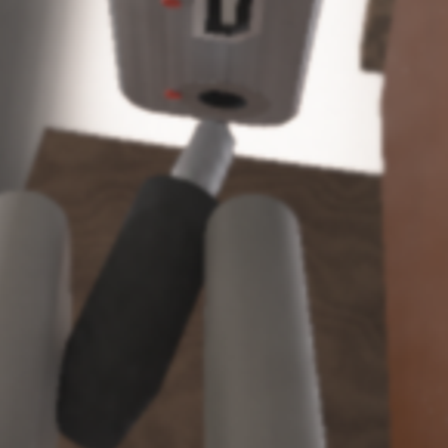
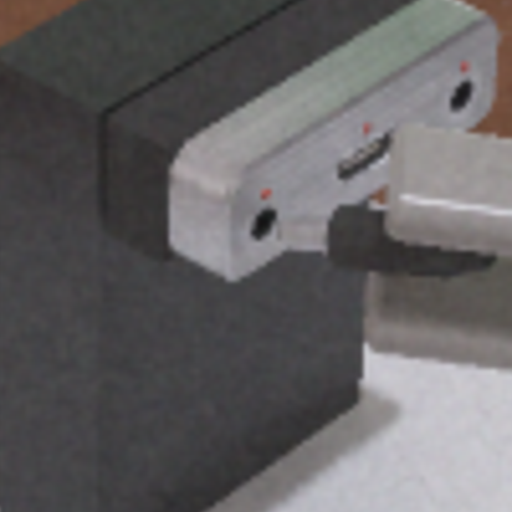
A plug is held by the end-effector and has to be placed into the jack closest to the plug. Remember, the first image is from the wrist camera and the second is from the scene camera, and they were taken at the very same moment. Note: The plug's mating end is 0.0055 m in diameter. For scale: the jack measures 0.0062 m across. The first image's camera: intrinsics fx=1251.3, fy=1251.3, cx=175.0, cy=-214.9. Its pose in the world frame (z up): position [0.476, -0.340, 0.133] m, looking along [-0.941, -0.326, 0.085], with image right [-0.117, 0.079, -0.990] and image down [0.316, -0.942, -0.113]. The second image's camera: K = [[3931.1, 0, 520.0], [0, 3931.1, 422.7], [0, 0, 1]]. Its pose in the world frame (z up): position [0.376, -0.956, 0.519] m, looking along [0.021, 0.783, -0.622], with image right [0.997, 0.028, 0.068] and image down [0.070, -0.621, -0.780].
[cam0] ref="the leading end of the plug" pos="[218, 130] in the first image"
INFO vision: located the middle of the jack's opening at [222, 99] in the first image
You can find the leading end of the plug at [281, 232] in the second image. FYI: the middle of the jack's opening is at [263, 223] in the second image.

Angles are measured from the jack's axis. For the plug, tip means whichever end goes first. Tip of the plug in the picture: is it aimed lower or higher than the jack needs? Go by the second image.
lower

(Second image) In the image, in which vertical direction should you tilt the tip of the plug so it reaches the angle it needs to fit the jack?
Up

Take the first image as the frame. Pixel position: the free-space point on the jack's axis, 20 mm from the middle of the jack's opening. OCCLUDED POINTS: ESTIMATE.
[200, 270]

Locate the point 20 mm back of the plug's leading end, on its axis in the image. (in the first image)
[153, 275]

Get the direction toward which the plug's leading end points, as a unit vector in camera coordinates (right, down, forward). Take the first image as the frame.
[0.37, -0.58, 0.72]

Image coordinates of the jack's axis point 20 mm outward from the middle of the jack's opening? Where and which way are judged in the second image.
[356, 272]

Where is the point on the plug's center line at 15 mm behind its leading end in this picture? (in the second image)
[362, 238]

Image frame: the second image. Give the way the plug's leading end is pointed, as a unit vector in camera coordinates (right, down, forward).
[-0.91, -0.09, 0.40]

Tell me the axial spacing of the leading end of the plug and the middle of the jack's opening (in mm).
4

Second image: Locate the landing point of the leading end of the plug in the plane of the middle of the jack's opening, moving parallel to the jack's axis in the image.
[264, 222]

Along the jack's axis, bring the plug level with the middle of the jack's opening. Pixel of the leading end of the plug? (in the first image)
[221, 99]

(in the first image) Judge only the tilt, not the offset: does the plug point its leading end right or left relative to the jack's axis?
right

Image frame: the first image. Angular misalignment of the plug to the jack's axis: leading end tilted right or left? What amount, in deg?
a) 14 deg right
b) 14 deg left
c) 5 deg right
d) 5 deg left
a
